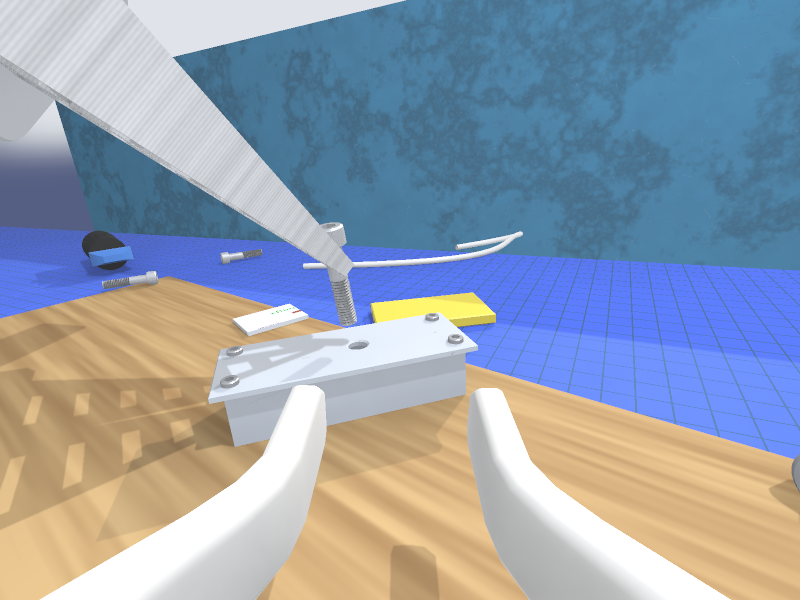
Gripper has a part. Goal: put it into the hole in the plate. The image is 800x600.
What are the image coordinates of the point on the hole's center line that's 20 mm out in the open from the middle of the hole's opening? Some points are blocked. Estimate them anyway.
(352, 288)

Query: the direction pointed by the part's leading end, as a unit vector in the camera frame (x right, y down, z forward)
[0.14, 0.89, 0.43]

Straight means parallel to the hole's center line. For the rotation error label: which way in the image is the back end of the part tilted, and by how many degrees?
Left, 5.7°

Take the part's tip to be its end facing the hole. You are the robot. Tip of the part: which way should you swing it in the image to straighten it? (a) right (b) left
b

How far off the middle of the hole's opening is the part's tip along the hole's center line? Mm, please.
7.9 mm

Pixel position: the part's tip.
(348, 322)

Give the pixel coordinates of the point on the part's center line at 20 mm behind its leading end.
(336, 266)

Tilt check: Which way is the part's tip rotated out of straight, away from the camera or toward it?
The tip is rotated 5.1° away from the camera.

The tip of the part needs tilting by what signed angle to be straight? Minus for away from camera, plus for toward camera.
+5.1°

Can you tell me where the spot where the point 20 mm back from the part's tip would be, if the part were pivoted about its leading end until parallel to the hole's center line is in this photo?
(342, 263)

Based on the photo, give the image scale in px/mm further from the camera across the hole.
1.3

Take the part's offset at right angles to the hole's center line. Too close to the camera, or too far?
Too far.

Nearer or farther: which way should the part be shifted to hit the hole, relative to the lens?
Nearer

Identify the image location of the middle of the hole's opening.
(357, 344)

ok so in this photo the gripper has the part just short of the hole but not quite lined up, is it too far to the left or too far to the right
too far to the left

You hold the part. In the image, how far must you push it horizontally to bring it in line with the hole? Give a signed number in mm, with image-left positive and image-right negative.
-2.2 mm

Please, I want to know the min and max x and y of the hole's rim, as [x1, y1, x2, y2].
[347, 340, 367, 348]

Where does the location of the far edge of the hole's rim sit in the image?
(357, 340)

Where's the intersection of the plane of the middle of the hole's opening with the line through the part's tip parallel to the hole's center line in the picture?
(350, 343)
